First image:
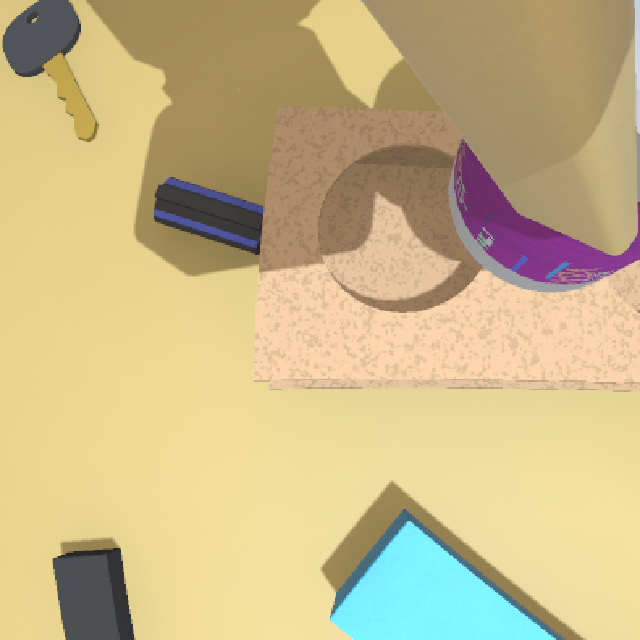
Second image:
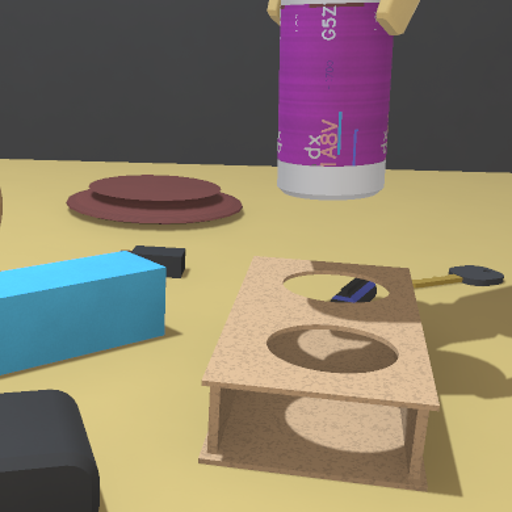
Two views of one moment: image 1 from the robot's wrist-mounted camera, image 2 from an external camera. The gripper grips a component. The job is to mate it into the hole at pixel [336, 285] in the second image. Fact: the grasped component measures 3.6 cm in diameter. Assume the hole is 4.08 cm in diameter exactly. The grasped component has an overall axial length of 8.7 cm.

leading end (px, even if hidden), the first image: [547, 196]
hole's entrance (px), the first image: [406, 225]
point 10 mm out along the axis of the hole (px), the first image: [408, 212]
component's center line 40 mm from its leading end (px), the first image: [618, 117]
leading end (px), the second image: [329, 191]
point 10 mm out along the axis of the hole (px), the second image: [338, 260]
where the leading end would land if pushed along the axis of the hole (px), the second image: [319, 303]
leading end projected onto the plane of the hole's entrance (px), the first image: [507, 252]
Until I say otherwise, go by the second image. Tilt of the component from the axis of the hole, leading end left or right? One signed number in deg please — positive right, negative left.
3
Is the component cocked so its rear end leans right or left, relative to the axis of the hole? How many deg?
left, 3°
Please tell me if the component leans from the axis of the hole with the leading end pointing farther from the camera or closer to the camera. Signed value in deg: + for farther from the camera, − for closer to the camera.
0
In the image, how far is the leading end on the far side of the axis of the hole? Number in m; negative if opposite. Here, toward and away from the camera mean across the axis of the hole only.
-0.024
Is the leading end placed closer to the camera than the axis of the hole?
yes
